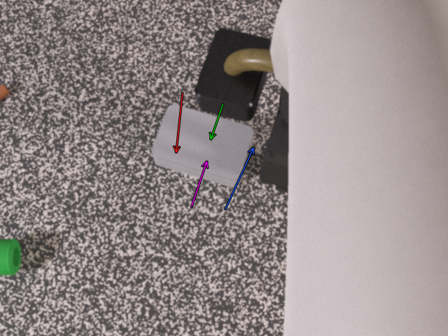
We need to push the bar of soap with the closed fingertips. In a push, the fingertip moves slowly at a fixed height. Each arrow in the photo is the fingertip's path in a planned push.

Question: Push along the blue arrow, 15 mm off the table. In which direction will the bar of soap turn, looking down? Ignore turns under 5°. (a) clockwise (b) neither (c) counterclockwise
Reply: c
